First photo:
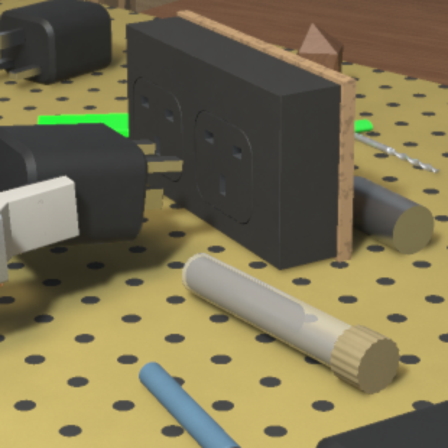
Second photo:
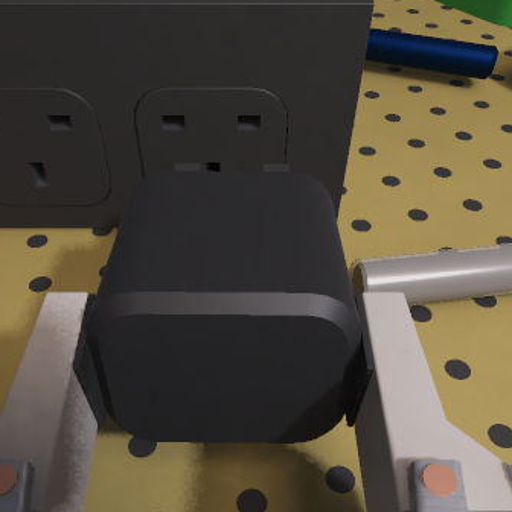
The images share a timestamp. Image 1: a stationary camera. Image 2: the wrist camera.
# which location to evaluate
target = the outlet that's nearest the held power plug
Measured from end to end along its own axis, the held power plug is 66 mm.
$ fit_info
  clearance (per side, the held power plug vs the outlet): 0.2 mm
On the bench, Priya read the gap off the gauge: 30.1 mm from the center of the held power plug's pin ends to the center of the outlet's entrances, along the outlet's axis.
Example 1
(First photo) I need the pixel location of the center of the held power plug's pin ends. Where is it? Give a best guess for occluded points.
[163, 178]
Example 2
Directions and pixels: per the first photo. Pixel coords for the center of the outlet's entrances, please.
[222, 166]
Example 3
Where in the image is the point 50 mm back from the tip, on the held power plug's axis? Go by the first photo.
[43, 184]
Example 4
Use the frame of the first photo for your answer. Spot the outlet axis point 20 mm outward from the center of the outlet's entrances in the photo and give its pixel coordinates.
[178, 175]
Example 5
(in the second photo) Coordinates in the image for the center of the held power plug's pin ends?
[232, 204]
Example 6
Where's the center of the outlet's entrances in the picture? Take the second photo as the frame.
[212, 152]
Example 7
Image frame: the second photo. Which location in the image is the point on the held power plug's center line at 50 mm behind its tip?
[226, 327]
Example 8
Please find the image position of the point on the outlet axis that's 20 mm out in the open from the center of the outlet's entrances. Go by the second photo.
[210, 191]
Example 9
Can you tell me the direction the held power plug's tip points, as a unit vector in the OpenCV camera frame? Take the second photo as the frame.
[0.01, -0.69, 0.73]
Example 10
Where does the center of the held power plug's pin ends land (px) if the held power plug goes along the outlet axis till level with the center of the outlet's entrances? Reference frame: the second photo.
[233, 144]
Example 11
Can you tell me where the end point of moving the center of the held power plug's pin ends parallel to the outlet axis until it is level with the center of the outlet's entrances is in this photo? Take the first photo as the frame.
[230, 164]
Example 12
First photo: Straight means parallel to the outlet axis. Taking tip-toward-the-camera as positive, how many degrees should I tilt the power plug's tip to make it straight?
2 degrees
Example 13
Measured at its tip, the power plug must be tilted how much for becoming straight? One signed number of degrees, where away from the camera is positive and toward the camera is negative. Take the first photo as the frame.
-2°
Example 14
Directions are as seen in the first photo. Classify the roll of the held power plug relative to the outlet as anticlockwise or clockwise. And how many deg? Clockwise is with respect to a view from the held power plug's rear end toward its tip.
0°
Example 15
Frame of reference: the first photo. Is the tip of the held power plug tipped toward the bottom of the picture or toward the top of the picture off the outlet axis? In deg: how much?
down, 7°
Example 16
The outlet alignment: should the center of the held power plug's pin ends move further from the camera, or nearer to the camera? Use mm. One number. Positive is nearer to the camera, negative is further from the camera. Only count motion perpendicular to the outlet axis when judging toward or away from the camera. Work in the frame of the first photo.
-7.0
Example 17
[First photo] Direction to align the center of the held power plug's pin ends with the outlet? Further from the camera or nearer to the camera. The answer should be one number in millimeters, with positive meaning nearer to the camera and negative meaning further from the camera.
-7.0
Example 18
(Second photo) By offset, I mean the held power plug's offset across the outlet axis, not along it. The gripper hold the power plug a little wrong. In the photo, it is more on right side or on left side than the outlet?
Right side
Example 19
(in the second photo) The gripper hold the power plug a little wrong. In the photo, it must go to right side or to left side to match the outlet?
Left side
